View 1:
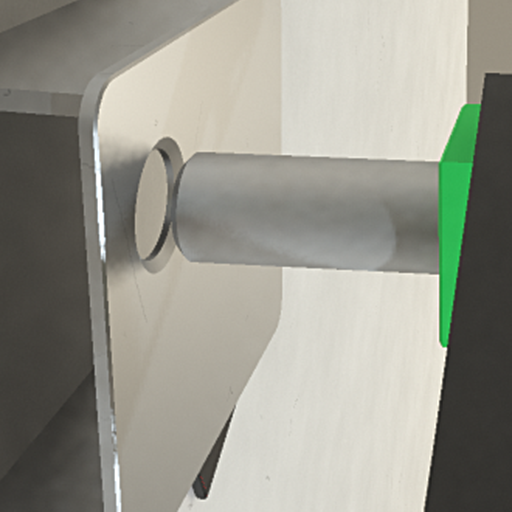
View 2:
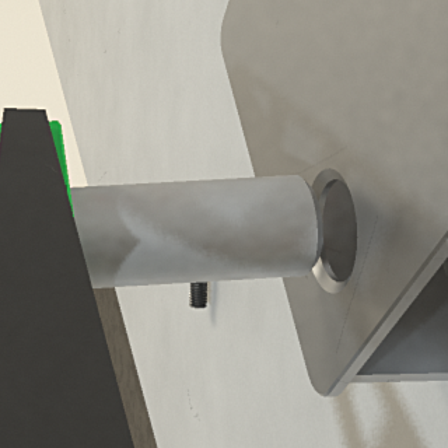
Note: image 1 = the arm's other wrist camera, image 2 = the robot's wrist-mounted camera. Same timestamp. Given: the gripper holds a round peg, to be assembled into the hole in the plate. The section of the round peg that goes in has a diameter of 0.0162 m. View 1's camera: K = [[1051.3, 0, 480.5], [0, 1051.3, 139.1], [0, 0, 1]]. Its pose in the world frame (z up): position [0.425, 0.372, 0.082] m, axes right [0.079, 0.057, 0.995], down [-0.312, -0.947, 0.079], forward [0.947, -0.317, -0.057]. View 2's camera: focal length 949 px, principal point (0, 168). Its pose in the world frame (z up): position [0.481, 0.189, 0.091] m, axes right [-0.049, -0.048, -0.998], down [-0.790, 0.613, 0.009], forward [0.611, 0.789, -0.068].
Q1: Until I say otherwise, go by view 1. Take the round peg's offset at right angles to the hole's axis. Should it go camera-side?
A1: Yes.
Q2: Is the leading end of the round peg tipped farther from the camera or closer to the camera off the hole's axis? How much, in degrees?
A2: farther, 2 deg
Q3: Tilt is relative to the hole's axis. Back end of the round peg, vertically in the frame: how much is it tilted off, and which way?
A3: 2°, up
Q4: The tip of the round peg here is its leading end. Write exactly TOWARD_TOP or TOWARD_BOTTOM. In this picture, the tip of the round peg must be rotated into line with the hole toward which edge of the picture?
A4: TOWARD_TOP
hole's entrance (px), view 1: (161, 204)
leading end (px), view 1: (188, 206)
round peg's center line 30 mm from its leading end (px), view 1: (390, 215)
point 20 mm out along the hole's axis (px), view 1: (297, 216)
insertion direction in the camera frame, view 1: [-1.00, -0.08, 0.06]
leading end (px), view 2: (306, 224)
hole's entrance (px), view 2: (329, 230)
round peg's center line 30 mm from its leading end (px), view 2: (120, 235)
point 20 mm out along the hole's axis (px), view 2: (206, 232)
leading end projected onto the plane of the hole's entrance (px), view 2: (328, 224)
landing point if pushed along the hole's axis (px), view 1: (164, 204)
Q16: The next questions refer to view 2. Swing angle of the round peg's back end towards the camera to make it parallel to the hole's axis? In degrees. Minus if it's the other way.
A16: 2
